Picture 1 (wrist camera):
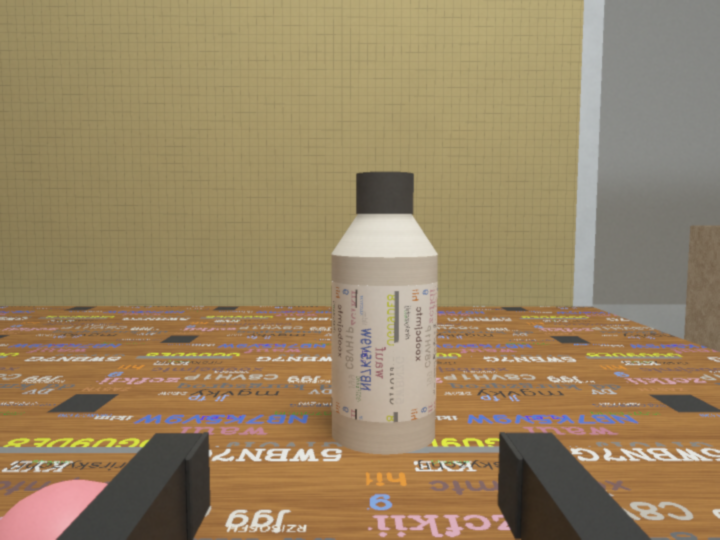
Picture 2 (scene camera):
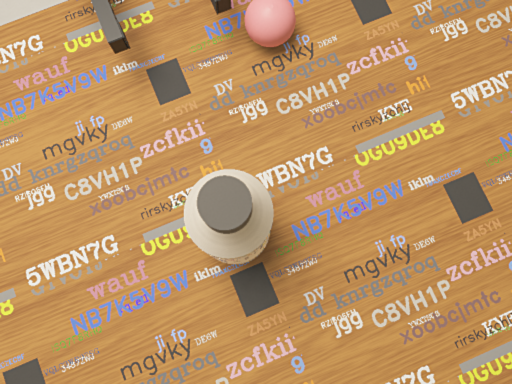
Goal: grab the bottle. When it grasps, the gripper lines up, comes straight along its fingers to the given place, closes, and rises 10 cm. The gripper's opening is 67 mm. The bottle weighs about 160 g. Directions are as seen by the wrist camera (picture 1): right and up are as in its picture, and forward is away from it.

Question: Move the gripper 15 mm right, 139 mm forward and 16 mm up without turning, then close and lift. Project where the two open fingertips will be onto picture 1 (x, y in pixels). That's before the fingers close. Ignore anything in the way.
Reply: [319, 331] and [457, 331]

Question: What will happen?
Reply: It's held firmly, and lifts cleanly.
